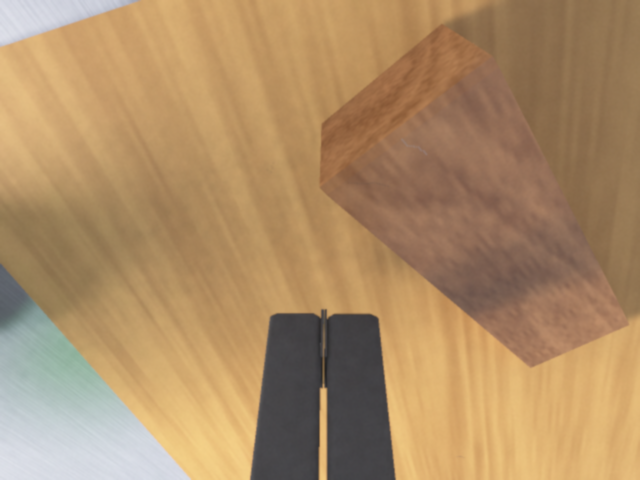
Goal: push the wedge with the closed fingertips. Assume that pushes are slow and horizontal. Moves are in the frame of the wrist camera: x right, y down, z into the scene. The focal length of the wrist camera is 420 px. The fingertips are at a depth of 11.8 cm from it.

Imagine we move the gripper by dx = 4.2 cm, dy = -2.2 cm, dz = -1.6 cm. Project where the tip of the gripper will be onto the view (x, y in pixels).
(494, 251)

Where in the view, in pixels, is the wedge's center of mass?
(480, 220)

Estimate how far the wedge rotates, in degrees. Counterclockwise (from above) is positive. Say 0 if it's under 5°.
35

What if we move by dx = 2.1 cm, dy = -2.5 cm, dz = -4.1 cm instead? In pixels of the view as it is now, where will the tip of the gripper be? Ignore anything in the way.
(439, 239)

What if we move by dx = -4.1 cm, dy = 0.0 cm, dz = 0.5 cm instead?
(184, 323)

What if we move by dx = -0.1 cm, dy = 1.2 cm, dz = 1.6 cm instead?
(321, 353)
